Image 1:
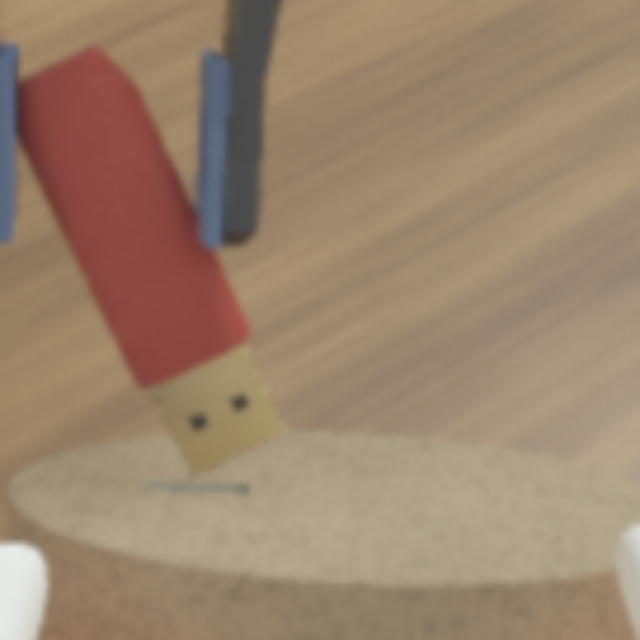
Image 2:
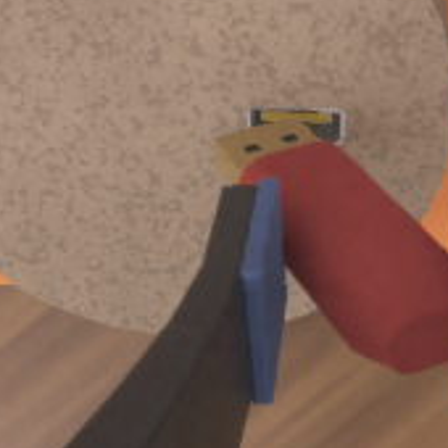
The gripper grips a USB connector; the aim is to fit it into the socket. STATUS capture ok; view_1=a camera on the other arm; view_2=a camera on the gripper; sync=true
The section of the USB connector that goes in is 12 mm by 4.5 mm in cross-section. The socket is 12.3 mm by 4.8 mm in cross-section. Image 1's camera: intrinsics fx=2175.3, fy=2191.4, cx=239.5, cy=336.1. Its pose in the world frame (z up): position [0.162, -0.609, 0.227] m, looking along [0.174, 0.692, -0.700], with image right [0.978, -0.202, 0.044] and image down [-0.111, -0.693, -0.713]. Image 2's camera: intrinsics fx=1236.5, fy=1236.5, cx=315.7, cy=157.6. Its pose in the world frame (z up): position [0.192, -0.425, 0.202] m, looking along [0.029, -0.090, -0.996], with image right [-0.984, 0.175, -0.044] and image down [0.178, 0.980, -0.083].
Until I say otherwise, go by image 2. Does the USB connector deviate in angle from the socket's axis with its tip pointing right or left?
Left
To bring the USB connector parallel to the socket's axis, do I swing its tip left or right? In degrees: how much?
Right, 26°
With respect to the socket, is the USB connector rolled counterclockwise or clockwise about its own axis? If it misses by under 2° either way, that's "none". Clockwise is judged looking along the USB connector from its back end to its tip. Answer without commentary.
Counterclockwise
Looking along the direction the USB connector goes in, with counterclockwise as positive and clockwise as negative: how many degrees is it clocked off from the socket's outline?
4°
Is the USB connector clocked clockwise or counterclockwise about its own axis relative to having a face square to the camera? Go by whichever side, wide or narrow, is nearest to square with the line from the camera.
Clockwise
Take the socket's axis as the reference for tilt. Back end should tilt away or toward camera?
away
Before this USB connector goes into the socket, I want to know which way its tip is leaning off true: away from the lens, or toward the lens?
Away from the lens
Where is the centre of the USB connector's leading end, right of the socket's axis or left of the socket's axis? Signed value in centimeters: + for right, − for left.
-0.48
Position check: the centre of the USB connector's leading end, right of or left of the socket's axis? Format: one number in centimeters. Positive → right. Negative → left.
-0.48
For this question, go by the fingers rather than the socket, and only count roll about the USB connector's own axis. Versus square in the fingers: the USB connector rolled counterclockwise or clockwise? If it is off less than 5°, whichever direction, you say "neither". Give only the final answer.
neither
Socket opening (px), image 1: (195, 487)
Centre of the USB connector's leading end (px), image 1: (238, 451)
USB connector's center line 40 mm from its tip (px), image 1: (89, 138)
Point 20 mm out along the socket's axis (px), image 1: (201, 316)
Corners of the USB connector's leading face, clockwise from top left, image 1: (190, 468), (282, 424), (287, 433), (193, 478)
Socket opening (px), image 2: (295, 125)
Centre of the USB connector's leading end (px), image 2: (256, 140)
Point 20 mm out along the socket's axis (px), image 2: (283, 207)
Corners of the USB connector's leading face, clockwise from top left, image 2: (212, 136), (296, 114), (299, 144), (215, 167)
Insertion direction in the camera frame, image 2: [0.06, -0.52, 0.85]
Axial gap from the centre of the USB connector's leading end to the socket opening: 0.45 cm
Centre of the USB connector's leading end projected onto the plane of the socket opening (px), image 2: (259, 123)
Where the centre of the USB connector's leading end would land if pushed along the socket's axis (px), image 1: (236, 489)
